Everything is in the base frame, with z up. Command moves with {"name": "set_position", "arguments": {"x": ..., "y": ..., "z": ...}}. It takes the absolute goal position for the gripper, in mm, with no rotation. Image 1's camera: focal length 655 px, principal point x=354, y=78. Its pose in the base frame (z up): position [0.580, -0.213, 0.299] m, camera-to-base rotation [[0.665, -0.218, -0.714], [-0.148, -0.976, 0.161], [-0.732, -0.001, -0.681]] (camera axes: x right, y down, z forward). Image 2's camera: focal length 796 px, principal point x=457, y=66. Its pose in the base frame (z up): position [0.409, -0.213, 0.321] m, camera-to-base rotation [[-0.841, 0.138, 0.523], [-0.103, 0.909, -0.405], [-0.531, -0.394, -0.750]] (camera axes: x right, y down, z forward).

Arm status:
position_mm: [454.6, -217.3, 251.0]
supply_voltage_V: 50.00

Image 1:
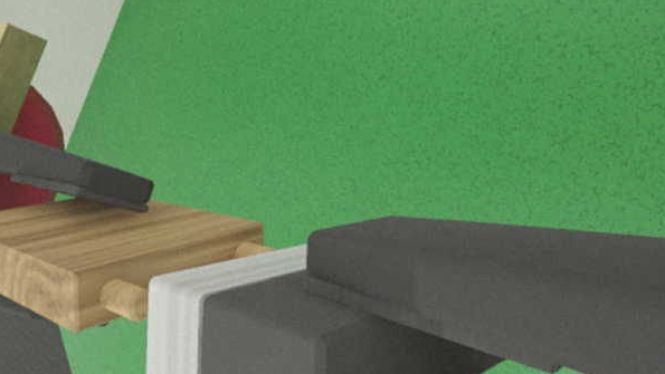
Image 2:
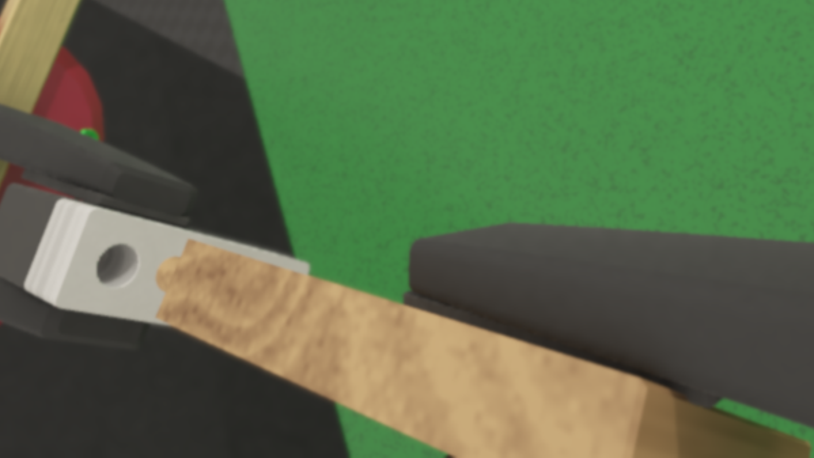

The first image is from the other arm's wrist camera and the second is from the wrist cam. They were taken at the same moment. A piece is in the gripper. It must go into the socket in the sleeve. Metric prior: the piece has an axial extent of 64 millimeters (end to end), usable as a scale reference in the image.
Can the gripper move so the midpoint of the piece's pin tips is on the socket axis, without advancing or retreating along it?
{"name": "set_position", "arguments": {"x": 454.7, "y": -216.9, "z": 251.3}}
